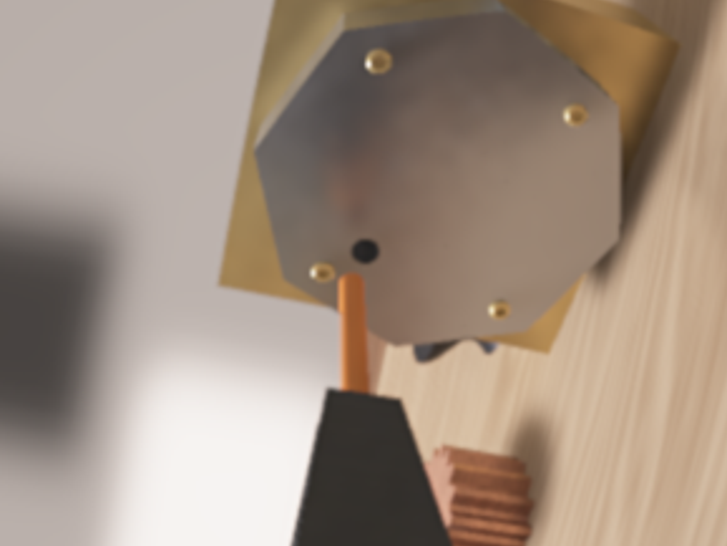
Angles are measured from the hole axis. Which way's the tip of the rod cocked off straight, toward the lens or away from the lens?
Toward

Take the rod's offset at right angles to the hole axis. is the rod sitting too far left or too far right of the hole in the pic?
too far left

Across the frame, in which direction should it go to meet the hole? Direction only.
right

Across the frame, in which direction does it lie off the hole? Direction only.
left
